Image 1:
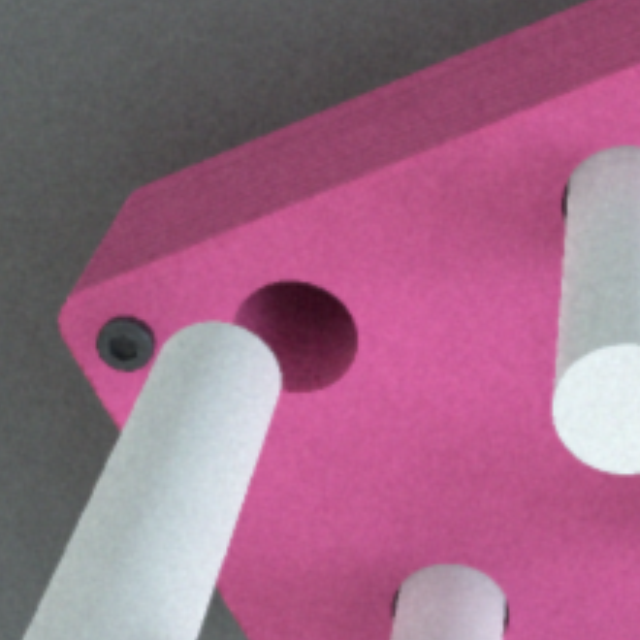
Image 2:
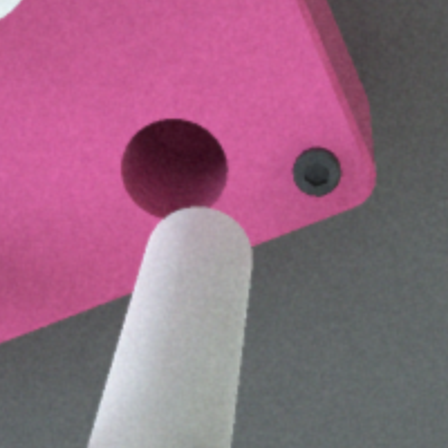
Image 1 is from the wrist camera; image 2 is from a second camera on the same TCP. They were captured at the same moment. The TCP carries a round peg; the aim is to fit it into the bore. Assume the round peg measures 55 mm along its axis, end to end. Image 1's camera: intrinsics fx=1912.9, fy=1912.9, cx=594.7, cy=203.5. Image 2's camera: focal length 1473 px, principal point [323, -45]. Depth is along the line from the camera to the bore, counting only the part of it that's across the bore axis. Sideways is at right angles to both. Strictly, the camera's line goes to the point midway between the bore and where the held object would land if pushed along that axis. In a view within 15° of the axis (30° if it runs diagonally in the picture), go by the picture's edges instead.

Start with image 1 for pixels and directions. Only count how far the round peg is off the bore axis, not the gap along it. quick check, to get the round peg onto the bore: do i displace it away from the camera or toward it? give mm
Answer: away from the camera, 2 mm
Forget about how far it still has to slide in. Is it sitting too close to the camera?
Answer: Yes
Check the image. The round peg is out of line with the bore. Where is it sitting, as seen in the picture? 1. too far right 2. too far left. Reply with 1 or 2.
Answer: 2
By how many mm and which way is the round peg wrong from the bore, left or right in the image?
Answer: 5 mm left
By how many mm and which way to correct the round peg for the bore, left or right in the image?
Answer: 5 mm right
